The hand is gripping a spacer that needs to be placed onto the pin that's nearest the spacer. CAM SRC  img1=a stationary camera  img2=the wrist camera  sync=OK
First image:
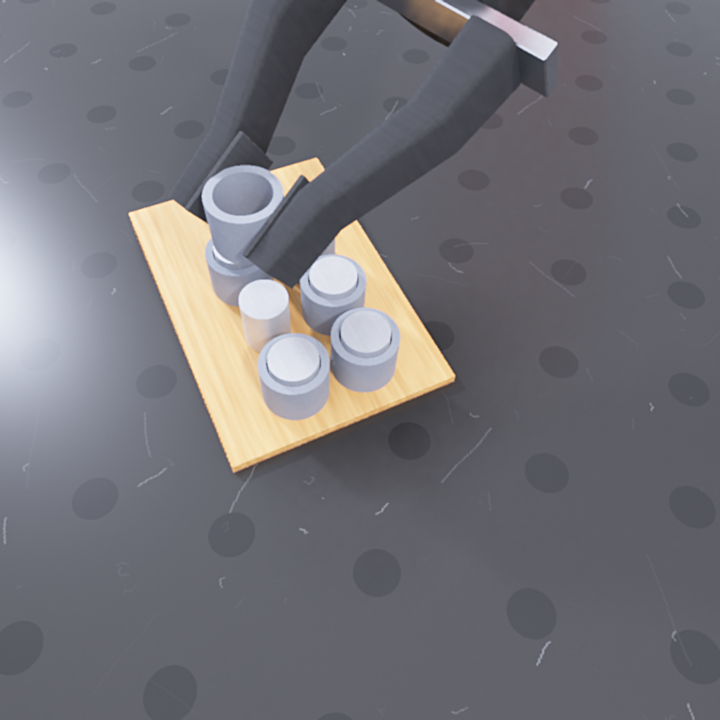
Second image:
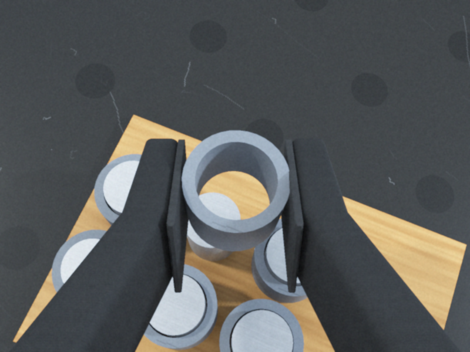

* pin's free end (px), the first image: (263, 299)
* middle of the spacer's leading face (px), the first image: (250, 236)
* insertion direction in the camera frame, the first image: [-0.04, 0.53, 0.85]
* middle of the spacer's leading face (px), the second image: (233, 204)
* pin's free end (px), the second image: (212, 219)
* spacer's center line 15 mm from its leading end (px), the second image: (235, 187)
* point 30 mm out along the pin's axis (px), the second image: (209, 190)
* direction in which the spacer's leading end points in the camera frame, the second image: [-0.03, 0.34, 0.94]
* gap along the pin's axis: 26.7 mm
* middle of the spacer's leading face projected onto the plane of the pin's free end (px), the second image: (232, 228)
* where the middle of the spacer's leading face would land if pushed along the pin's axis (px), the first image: (257, 285)
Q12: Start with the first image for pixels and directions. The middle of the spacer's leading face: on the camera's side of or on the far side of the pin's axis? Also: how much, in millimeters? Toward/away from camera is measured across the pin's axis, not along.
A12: 6.9 mm to the far side
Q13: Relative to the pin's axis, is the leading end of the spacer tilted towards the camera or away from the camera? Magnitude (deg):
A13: 0°
